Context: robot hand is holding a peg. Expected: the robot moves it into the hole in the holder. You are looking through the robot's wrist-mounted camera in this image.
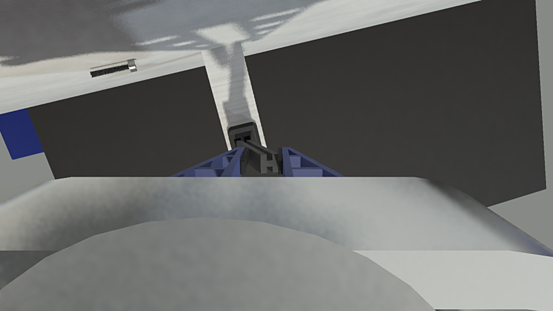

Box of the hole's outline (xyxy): [234, 135, 253, 154]
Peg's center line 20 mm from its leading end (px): [253, 153]
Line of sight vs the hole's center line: 11 degrees
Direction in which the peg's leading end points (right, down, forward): [-0.32, -0.17, 0.93]
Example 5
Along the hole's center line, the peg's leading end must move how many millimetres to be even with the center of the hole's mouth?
Can't tell exactly from nearly end-on: probably 0 to 17 mm. A look from the side would settle it.
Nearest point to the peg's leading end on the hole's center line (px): [243, 146]
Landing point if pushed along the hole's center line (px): [244, 146]
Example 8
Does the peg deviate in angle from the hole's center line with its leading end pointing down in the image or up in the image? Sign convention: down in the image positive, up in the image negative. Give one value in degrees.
3
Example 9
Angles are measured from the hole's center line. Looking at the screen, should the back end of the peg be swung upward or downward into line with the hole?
downward
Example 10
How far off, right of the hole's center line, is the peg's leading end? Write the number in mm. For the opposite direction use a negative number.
0.1
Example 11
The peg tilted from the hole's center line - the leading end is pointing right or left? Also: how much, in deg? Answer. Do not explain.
16 degrees left
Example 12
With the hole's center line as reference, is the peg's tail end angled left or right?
Right
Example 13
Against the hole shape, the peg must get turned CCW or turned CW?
CCW
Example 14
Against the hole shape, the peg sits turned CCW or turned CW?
CW
